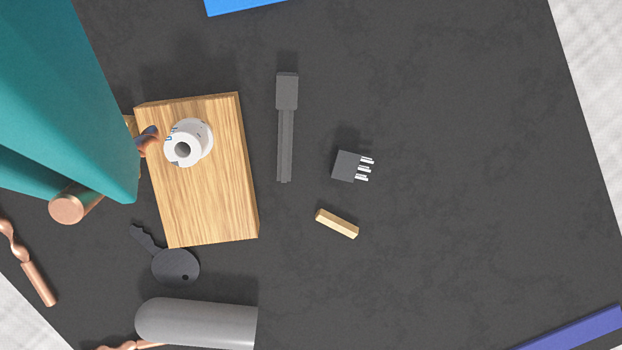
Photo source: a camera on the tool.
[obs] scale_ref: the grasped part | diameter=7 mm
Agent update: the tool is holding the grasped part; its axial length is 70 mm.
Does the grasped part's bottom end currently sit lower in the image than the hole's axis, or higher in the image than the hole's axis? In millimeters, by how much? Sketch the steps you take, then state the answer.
Leading end at (154, 134), hole at (182, 149)
Gap along the axis ≈ 28.6 mm
Pushed straight in, it lands at (174, 118)
Its miss has a component of 31.1 px toward the top of the picture
Scale that way ≈ 2.23 px/mm
Offset = 31.1 / 2.23 = 13.9 mm
Answer: higher, 13.9 mm
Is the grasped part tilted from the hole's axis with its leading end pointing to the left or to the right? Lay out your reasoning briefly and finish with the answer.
Leading end at (154, 134)
50 mm back along its center line: (102, 178)
If it were straight, that would be at (93, 179)
The difference has a component of 9.0 px to the right
At about 4.05 px/mm, that's 9.0 / 4.05 = 2.2 mm
Its back end leans asin(2.2 / 50) = 3° that way, so its leading end points to the left
Answer: left
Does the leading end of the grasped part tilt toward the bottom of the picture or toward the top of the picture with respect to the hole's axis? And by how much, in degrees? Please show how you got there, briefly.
Leading end at (154, 134)
50 mm back along its center line: (102, 178)
If it were straight, that would be at (93, 179)
The difference has a component of 0.9 px toward the top of the picture
At about 3.79 px/mm, that's 0.9 / 3.79 = 0.2 mm
Its back end leans asin(0.2 / 50) = 0° that way
Answer: 0°
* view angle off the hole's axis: 21°
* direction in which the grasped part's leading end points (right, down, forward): [-0.09, -0.31, 0.94]
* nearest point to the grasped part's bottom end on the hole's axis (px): (163, 169)
